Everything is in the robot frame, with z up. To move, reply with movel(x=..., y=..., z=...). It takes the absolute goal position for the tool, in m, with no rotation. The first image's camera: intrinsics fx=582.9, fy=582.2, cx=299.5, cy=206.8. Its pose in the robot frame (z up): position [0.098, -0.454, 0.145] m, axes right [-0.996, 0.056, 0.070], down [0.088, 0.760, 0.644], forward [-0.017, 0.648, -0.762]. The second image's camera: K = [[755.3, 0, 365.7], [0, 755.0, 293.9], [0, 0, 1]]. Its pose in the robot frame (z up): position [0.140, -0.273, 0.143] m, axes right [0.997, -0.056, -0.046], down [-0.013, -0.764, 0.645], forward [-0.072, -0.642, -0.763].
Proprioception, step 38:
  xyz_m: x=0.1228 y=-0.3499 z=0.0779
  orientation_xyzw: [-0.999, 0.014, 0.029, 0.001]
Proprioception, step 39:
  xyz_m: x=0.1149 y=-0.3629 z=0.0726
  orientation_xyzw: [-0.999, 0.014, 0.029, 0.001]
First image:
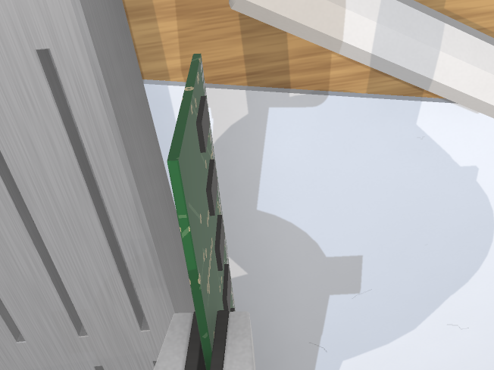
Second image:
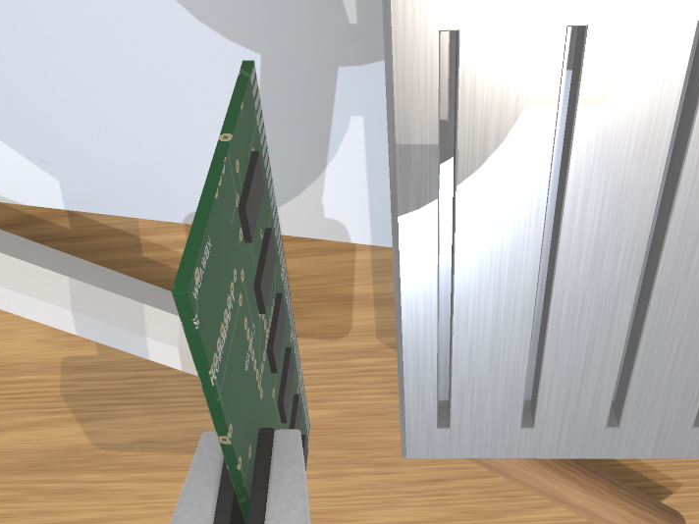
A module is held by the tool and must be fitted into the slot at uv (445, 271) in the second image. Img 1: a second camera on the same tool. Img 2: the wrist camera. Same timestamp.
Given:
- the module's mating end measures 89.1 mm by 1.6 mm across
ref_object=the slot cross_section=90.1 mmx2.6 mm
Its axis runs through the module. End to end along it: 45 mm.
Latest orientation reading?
[-0.999, 0.014, 0.029, 0.001]
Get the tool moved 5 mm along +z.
movel(x=0.1149, y=-0.3629, z=0.0776)
